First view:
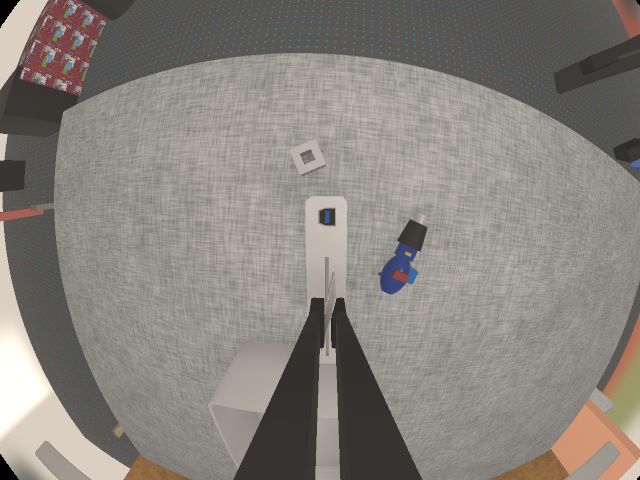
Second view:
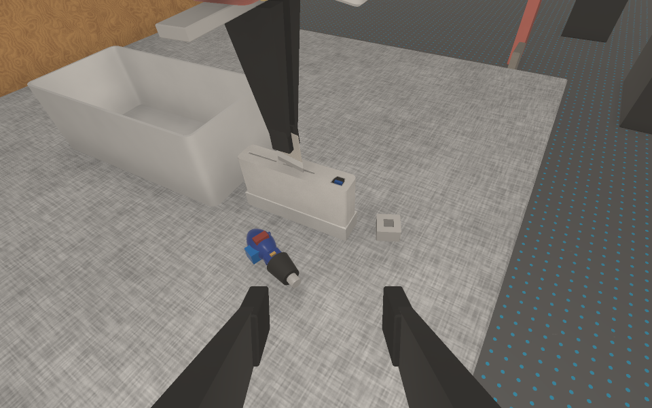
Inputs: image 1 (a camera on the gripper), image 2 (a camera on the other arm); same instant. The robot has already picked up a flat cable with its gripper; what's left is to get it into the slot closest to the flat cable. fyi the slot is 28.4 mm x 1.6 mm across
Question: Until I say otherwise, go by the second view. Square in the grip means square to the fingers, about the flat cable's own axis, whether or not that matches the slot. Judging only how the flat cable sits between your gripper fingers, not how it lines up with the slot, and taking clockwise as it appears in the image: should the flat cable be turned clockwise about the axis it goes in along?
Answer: No
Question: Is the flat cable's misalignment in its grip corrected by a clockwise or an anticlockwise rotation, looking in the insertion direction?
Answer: Anticlockwise
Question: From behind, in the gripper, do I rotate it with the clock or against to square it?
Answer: against
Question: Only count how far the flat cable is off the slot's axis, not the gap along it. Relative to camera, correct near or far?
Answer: Near
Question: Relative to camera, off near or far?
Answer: Far
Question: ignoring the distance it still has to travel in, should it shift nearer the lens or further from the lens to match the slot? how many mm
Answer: nearer the lens, 3.8 mm
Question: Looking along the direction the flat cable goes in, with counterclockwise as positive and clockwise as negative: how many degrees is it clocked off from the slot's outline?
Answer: -12.4°
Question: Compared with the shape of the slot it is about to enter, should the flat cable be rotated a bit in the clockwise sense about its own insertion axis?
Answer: No
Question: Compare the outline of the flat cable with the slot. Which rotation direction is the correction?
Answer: Counterclockwise
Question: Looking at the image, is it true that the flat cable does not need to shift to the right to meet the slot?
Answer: No
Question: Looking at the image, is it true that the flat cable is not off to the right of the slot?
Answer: Yes
